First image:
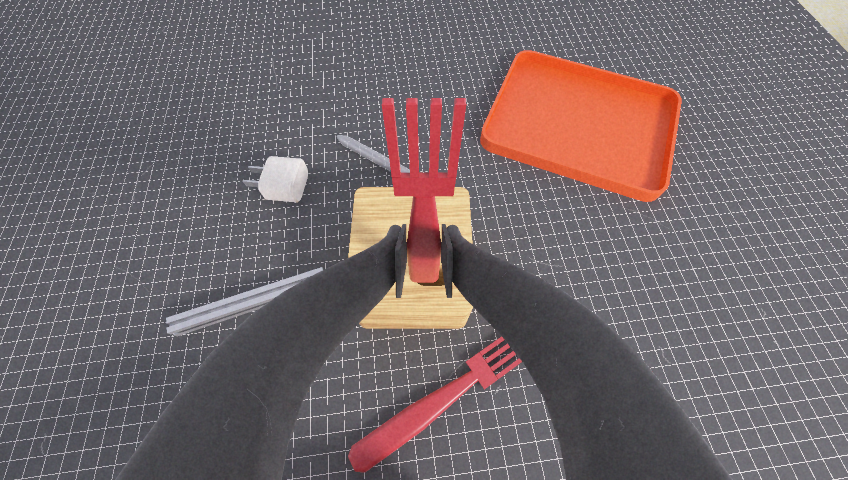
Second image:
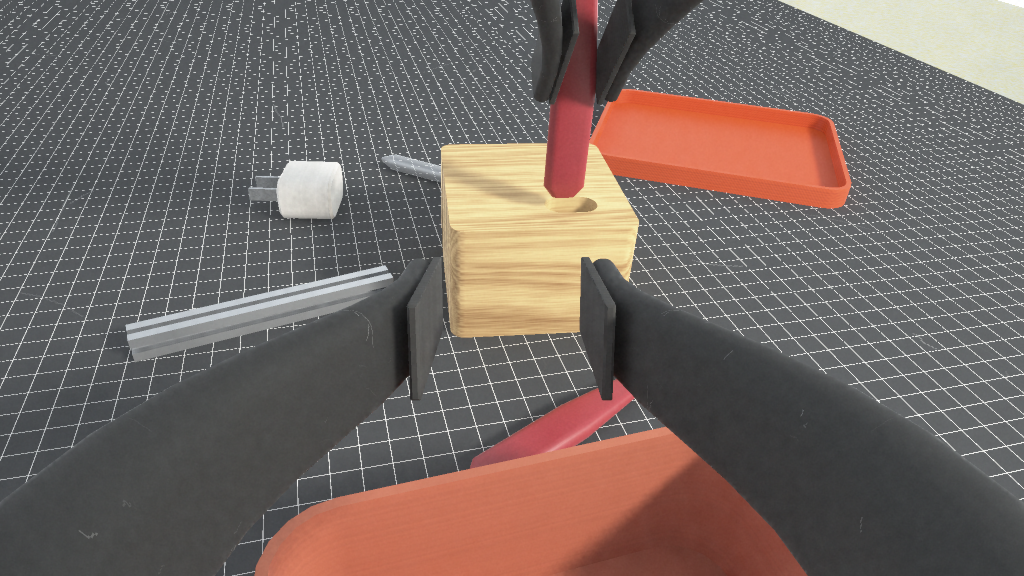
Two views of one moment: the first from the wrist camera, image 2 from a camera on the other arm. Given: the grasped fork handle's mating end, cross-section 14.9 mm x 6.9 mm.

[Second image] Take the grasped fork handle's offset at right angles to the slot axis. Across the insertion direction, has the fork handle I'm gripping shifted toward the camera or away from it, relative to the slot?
It has shifted toward the camera.
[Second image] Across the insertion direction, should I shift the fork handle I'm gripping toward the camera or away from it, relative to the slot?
I should shift it away from the camera.
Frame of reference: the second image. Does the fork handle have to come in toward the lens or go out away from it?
out
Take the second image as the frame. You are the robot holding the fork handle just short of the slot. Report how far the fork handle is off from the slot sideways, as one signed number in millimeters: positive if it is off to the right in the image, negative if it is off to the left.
-3 mm
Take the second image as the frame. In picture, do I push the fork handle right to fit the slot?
Yes
